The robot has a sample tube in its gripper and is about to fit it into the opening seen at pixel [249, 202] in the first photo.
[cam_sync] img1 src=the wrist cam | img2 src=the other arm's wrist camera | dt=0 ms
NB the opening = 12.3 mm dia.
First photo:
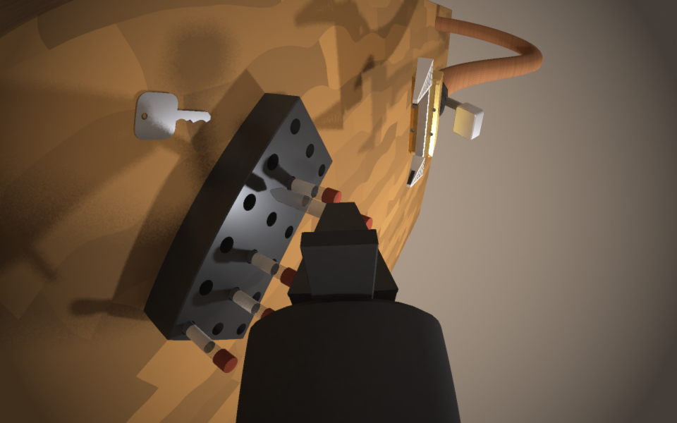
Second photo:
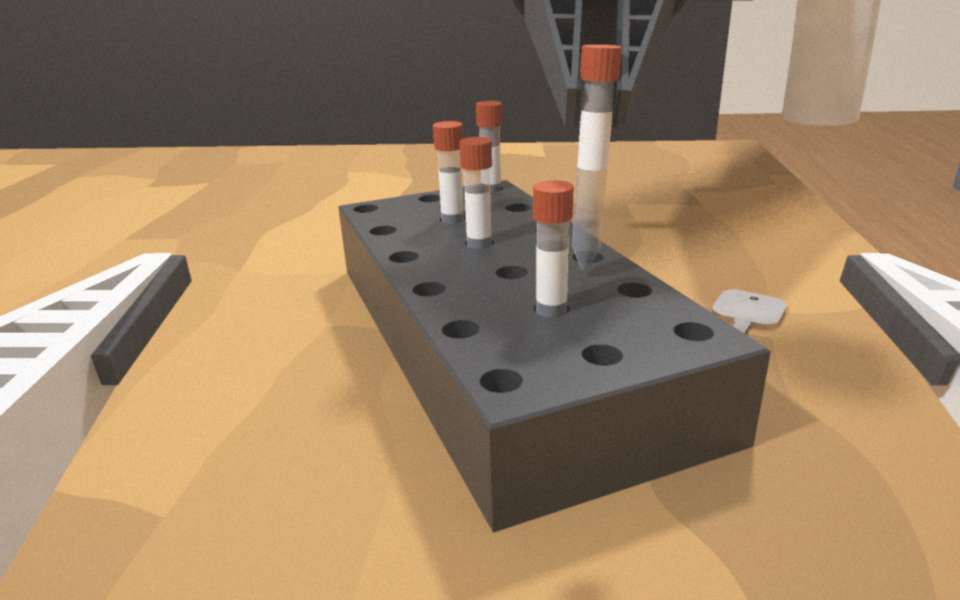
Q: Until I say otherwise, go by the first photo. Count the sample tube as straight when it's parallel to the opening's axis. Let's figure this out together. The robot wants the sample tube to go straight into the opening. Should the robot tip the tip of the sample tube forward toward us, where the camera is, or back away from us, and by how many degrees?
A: Forward toward us, 3 degrees.
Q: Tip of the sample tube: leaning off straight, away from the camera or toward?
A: Away
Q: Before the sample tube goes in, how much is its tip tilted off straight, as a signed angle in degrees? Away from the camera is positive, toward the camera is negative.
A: +3°
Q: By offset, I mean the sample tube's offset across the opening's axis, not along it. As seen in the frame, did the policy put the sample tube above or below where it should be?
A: Above
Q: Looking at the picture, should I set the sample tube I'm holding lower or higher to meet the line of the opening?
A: lower
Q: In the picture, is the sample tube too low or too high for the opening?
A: It's too high in the picture.
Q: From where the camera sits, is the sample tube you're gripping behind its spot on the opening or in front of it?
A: Behind
